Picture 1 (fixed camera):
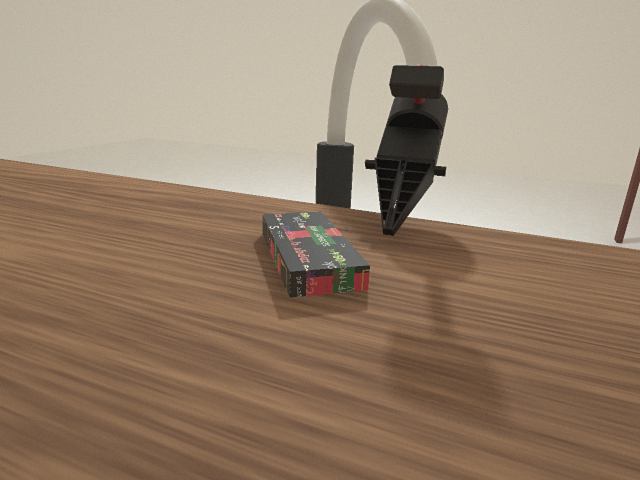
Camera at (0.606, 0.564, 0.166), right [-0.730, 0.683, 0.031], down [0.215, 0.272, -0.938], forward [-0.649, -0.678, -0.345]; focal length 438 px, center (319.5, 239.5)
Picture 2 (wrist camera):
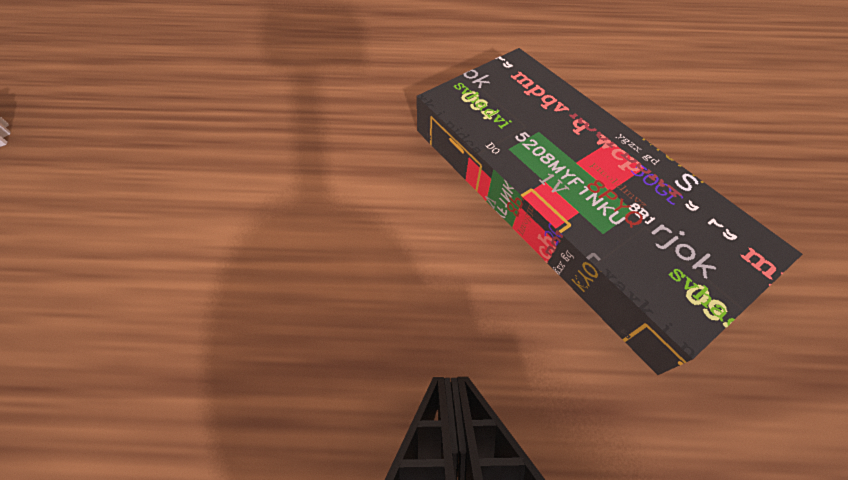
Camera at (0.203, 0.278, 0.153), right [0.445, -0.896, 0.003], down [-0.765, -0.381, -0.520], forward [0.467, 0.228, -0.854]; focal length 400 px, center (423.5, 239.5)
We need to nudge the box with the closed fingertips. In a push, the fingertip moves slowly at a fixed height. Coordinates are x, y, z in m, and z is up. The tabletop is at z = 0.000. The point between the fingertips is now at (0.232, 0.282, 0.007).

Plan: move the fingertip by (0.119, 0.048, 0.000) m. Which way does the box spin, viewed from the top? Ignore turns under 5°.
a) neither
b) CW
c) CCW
b

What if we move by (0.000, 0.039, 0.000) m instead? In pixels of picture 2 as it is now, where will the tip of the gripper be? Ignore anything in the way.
(352, 340)
